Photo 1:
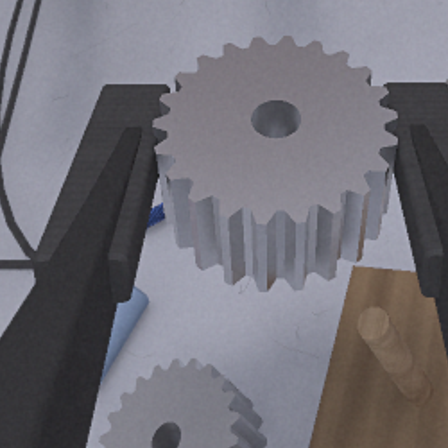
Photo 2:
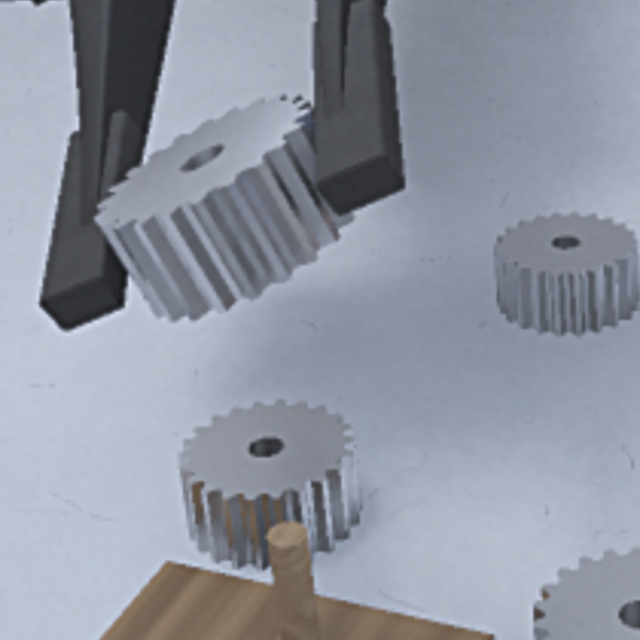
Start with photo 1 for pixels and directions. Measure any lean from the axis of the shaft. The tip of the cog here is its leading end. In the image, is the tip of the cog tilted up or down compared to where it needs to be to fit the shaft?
down
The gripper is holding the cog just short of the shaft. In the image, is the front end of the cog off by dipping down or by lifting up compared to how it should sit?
down
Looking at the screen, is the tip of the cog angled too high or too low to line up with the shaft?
Too low
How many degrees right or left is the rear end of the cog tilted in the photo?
22° right.
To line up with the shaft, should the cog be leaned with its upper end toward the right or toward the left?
Its upper end should be leaned toward the left.
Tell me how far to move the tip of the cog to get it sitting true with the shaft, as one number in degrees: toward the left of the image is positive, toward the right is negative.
-22°
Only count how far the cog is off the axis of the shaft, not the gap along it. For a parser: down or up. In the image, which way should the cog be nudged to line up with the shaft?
up
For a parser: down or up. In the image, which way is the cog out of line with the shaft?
down
